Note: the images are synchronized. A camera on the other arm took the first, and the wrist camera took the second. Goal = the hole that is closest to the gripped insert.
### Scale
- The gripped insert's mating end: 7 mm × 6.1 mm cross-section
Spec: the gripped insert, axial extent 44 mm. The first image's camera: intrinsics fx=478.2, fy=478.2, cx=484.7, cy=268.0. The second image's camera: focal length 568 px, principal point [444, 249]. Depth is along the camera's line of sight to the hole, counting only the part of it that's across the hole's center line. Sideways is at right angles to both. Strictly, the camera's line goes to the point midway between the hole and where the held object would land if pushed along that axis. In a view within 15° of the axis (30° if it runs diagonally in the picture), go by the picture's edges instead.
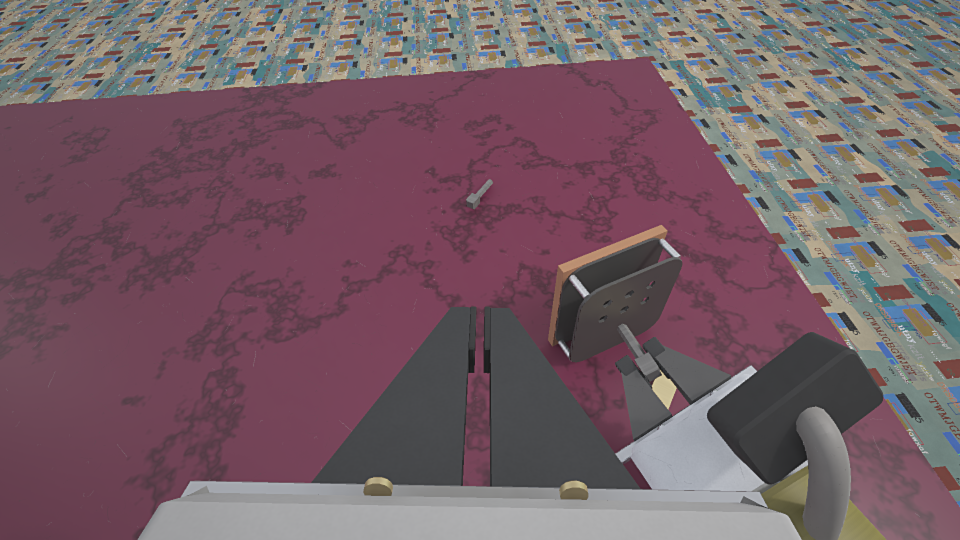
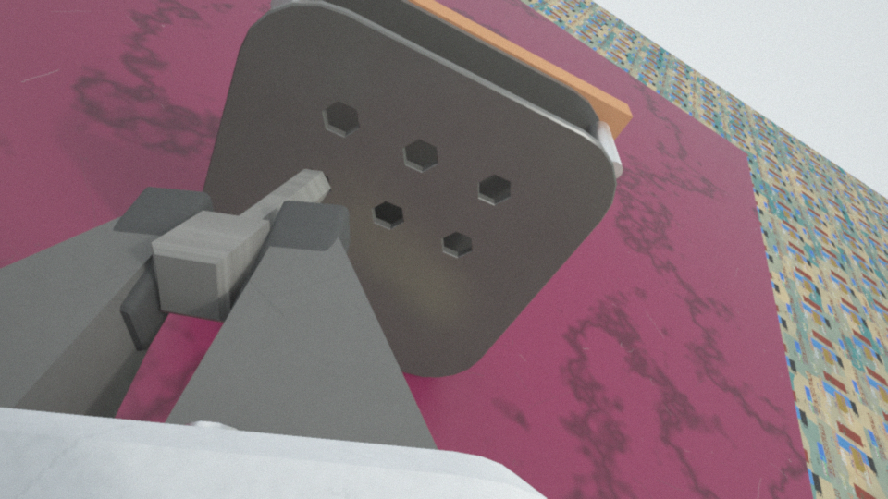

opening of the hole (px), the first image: [607, 303]
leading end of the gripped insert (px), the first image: [621, 327]
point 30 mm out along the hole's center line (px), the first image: [633, 336]
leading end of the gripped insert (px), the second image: [314, 184]
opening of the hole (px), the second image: [341, 119]
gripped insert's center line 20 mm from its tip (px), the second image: [270, 220]
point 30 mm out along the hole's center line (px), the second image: [305, 200]
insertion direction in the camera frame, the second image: [0.06, -0.64, 0.76]
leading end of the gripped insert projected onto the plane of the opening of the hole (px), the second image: [333, 139]
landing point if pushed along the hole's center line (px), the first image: [606, 308]
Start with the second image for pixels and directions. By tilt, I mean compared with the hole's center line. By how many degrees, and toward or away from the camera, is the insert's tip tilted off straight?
12 degrees, away from the camera.
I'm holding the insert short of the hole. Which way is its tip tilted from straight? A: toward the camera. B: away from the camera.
B
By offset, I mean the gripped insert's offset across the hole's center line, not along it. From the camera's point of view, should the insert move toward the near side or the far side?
Toward the near side.
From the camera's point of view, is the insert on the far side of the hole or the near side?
The far side
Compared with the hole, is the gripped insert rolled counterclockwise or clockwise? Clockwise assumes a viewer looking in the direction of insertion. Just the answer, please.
counterclockwise
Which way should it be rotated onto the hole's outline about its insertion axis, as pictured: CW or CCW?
CW
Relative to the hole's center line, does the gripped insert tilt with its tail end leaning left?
yes
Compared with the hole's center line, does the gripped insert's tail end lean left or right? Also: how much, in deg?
12° left
